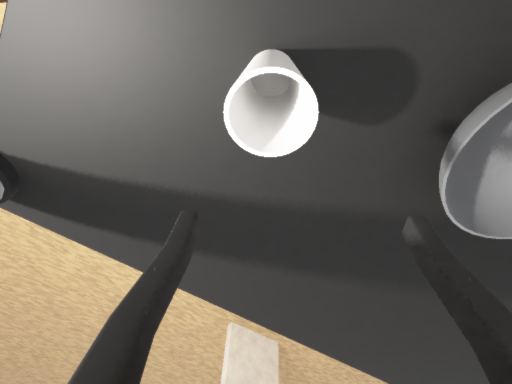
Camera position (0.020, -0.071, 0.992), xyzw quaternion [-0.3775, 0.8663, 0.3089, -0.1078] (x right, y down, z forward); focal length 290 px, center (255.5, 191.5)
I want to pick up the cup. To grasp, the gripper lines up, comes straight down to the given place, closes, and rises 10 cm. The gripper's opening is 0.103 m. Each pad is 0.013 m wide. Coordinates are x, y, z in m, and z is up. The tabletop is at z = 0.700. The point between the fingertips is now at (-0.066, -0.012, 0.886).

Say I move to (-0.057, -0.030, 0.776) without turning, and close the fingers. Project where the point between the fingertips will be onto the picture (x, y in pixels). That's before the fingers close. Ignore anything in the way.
(300, 104)

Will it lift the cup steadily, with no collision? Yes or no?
No

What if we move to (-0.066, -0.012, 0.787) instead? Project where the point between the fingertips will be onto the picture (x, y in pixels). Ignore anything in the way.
(290, 132)

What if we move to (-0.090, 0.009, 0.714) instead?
(286, 129)

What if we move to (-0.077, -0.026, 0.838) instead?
(323, 168)

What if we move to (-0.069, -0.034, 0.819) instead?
(322, 138)

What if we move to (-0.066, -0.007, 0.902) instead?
(294, 253)

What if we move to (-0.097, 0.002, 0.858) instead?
(309, 229)

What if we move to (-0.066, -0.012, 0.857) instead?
(296, 188)
